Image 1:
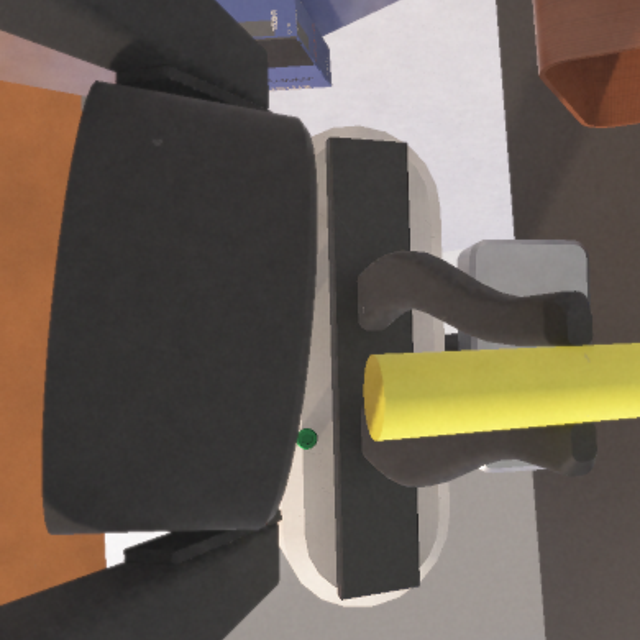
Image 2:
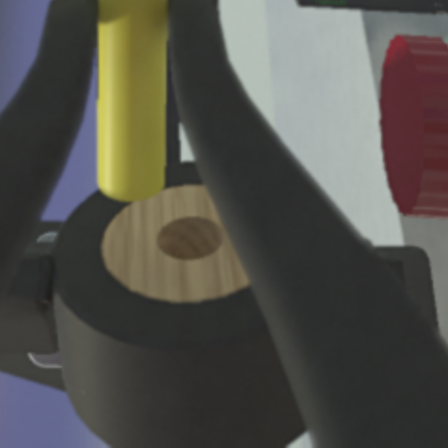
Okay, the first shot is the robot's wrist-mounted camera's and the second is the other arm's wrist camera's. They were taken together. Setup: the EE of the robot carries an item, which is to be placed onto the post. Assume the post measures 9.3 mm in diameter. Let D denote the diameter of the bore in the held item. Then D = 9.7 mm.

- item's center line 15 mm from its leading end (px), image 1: (113, 307)
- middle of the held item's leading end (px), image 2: (190, 237)
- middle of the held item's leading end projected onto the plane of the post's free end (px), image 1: (375, 318)
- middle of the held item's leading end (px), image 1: (280, 320)
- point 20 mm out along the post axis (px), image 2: (130, 309)
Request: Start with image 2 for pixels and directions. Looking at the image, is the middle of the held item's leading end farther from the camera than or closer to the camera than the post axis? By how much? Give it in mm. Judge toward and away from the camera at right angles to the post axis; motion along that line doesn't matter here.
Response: farther, 2 mm
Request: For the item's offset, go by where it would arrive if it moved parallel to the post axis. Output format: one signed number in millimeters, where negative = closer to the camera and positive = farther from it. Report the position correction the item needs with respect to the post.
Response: -2
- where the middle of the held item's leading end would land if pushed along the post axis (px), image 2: (191, 175)
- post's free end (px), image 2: (131, 181)
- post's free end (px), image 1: (373, 397)
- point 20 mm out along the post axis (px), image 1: (169, 411)
